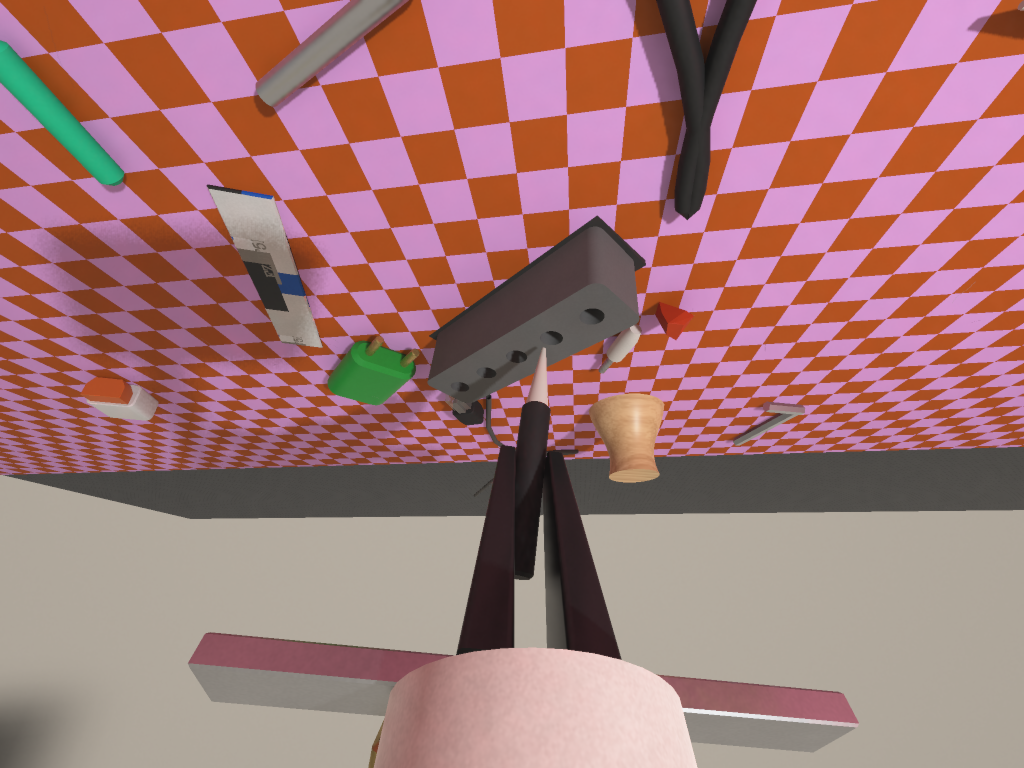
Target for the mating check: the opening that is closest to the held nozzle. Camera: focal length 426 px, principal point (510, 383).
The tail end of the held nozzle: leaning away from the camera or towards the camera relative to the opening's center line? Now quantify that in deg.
towards, 1 deg
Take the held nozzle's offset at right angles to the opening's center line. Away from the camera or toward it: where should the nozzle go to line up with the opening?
Toward it
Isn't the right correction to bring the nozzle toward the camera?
Yes
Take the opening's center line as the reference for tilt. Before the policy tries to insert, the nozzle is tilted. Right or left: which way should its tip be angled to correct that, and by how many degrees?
Left, 3 degrees
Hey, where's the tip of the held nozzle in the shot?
(543, 348)
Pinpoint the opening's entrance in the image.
(551, 338)
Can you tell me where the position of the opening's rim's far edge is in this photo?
(550, 345)
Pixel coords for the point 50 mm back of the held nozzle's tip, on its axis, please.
(528, 470)
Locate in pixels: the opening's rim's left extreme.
(539, 337)
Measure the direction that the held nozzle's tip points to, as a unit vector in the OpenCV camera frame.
[0.14, -0.84, 0.53]
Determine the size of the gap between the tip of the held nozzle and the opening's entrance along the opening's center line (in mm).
3.8 mm
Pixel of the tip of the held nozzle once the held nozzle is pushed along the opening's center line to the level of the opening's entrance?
(544, 341)
